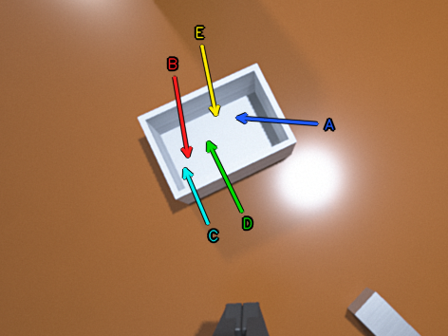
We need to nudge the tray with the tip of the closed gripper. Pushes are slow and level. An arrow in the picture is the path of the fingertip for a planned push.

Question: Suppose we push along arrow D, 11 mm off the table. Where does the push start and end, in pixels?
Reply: From (241, 211) to (208, 142)

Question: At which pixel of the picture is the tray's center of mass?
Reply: (221, 139)

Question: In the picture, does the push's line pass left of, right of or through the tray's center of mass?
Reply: Left of it

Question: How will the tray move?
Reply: It slides, and turns clockwise by about 30° (seen from above).
